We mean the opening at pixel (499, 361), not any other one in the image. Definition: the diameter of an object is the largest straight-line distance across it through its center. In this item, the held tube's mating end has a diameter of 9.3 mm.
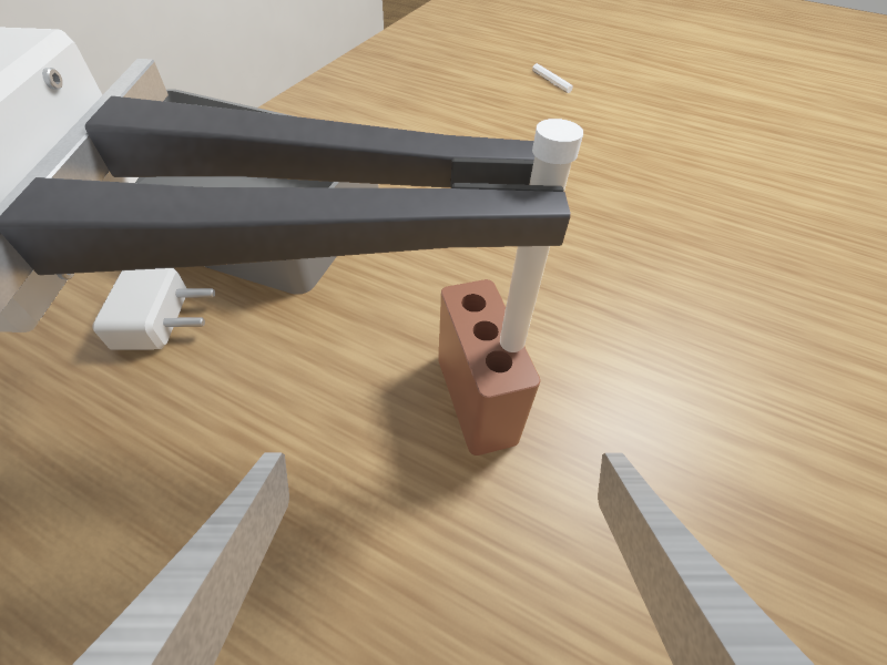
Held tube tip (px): [511, 343]
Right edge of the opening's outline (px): [512, 364]
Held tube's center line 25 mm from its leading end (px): [522, 295]
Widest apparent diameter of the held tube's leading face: 23 px
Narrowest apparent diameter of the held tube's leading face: 17 px
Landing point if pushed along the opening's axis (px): [510, 347]
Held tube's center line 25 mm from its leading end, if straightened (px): [522, 297]

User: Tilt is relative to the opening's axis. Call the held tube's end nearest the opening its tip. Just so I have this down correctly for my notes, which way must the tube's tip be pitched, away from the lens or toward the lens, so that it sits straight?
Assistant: Away

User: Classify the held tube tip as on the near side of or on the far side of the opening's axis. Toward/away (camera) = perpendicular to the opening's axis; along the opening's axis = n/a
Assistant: Far side

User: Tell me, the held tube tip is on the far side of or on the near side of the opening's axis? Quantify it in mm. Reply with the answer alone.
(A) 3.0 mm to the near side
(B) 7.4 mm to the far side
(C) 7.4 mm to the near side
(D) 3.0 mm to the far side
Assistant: B

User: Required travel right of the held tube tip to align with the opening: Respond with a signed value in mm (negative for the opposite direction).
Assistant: -3.1

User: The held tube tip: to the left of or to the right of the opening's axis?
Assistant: Right
